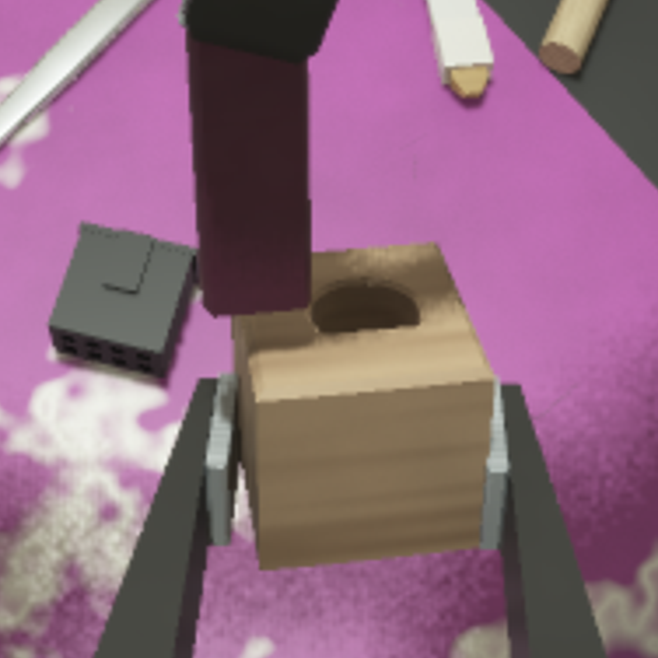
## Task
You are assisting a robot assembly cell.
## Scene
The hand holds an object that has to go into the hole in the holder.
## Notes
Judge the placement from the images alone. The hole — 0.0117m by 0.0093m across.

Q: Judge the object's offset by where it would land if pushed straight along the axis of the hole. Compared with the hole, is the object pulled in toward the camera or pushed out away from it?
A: Pulled in
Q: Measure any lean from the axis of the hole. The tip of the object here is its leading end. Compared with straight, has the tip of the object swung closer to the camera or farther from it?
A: farther
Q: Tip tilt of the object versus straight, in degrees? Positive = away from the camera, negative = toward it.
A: +3°
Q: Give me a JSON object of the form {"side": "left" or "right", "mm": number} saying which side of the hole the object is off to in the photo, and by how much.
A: {"side": "left", "mm": 11}
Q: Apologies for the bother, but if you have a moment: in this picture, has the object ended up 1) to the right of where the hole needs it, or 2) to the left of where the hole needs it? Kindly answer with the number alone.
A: 2
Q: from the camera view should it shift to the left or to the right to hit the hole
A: to the right
